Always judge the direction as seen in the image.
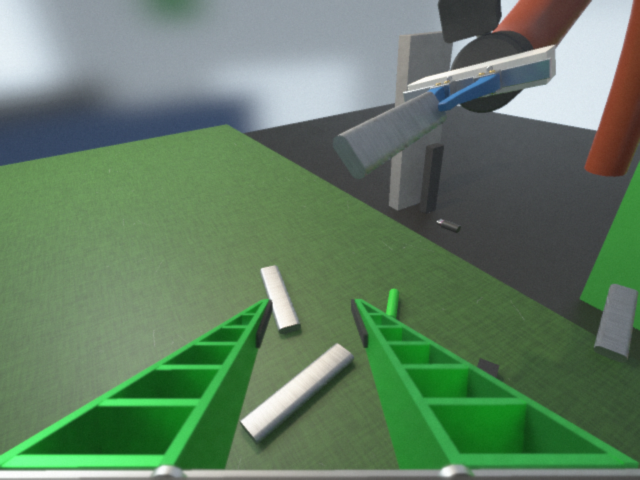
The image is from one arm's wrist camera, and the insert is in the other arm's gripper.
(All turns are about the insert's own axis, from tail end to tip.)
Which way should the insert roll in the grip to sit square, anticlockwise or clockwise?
Clockwise
